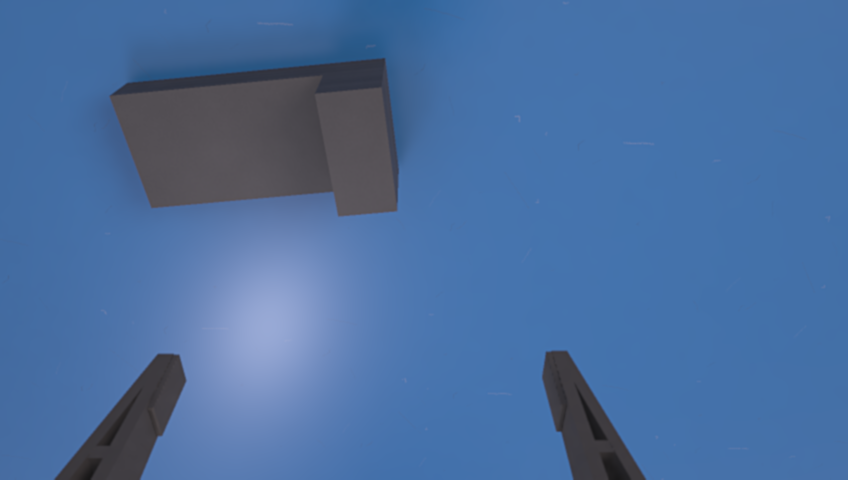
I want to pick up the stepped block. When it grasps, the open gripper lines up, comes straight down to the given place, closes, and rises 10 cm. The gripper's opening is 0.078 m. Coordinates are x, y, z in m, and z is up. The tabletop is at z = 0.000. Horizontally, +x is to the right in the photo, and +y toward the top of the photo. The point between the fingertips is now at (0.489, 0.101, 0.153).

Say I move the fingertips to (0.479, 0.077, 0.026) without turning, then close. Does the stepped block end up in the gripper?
Yes

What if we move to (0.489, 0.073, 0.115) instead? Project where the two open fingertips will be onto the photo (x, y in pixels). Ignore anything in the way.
(246, 344) and (508, 342)

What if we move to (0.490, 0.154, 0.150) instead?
(133, 128) and (578, 128)

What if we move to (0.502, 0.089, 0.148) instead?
(260, 385) and (590, 382)

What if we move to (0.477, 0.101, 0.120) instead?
(180, 277) and (475, 276)
